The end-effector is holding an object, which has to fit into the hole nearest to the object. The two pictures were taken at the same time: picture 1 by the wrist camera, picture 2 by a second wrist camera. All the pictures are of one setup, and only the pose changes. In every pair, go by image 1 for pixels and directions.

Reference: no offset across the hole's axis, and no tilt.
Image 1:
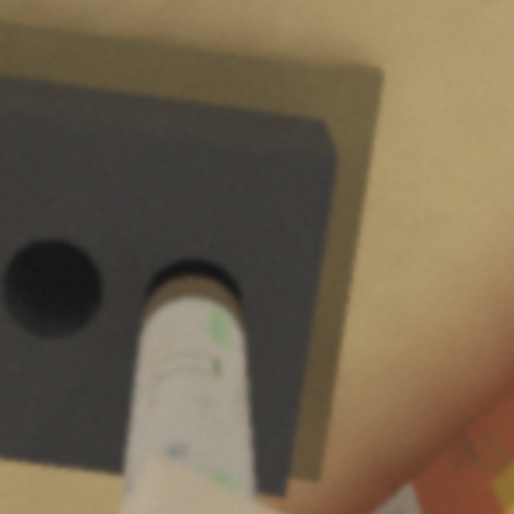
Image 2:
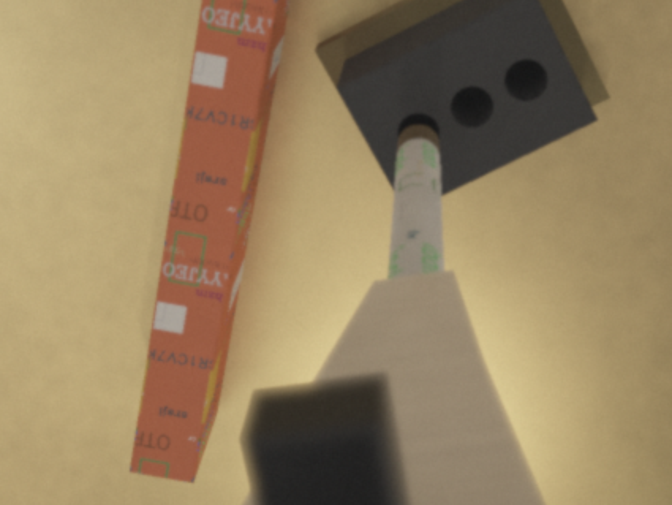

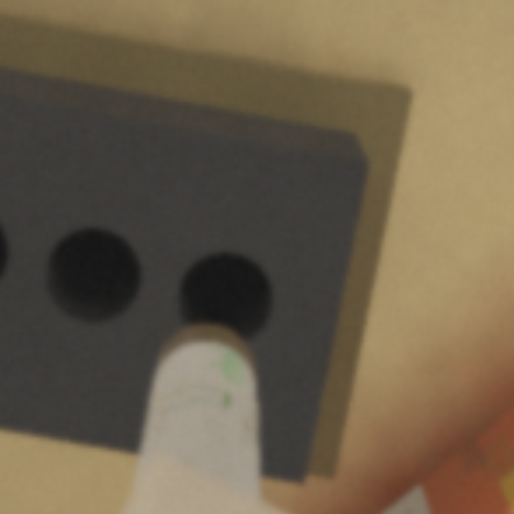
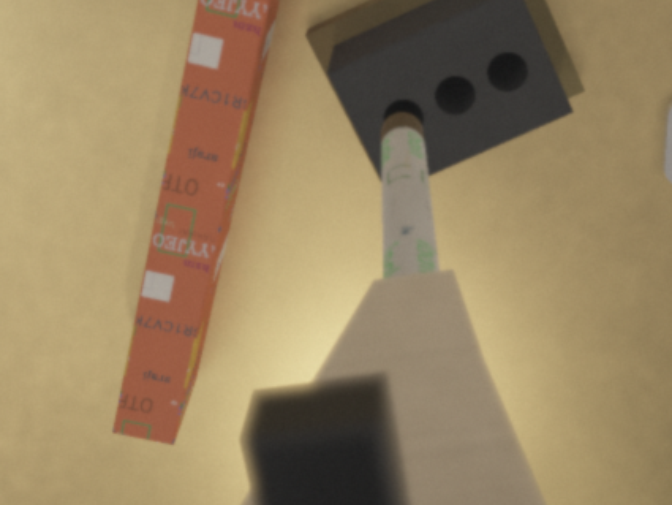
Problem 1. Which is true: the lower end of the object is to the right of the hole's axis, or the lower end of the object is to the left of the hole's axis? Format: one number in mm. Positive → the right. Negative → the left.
-1.9
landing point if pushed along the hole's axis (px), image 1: (207, 330)

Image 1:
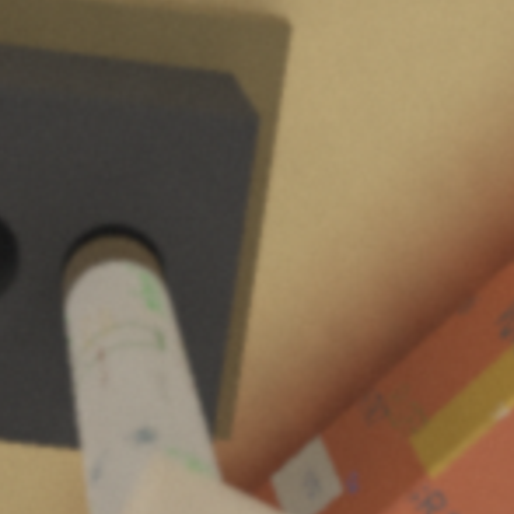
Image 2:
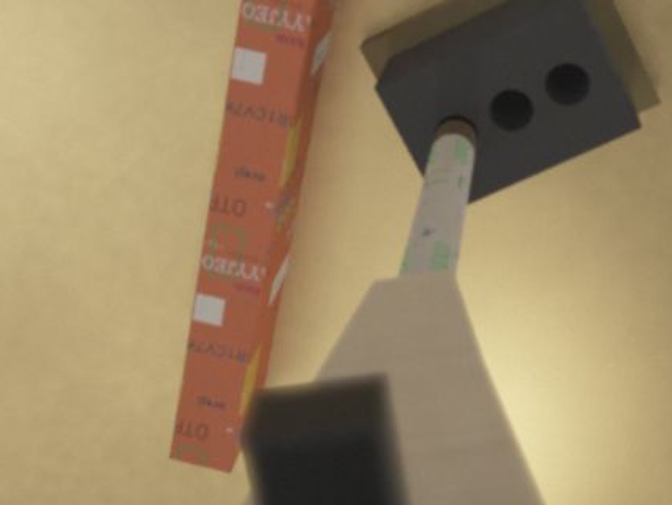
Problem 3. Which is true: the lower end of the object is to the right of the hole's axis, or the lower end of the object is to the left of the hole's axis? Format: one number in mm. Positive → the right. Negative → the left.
-0.2
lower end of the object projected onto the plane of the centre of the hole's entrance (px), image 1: (110, 276)

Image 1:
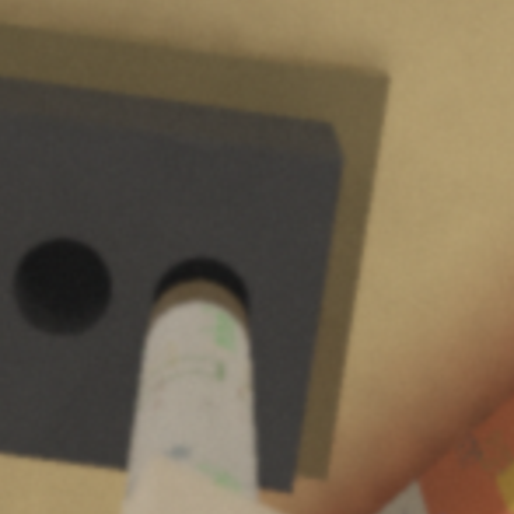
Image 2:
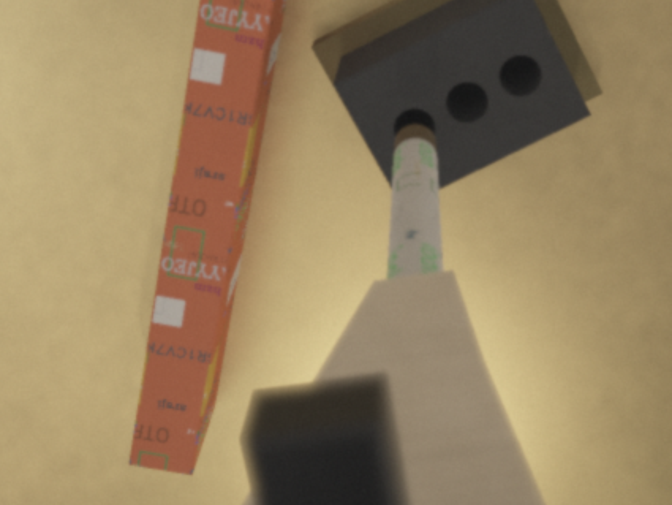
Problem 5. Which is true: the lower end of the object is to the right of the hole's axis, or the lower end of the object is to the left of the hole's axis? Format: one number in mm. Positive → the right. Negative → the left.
-0.2
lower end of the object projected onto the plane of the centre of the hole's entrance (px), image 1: (199, 305)

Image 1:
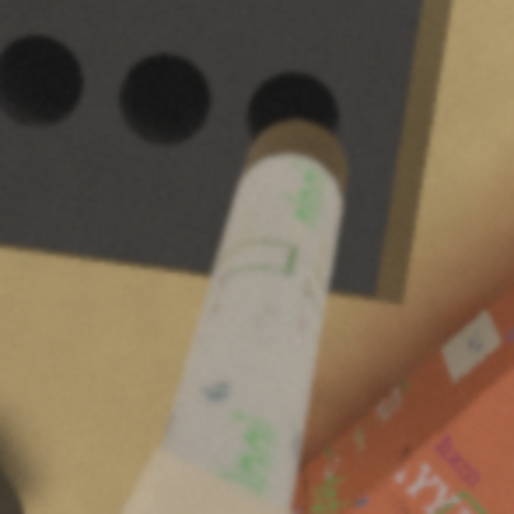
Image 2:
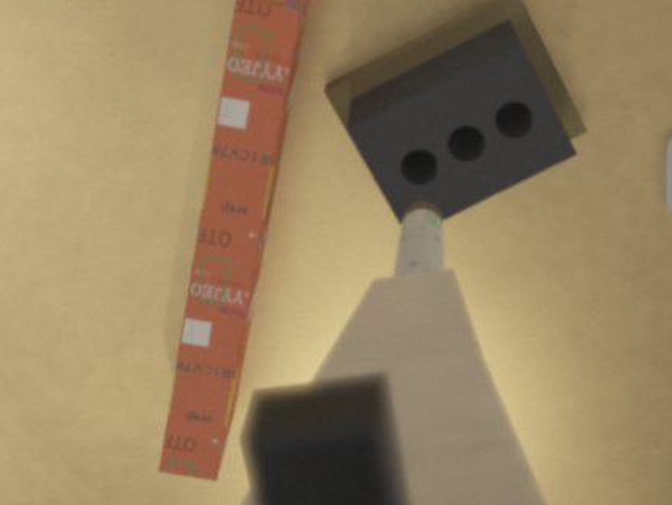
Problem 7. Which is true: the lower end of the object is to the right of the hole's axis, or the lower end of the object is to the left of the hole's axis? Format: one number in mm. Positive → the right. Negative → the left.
-0.1
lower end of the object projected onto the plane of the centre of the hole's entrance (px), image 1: (291, 119)
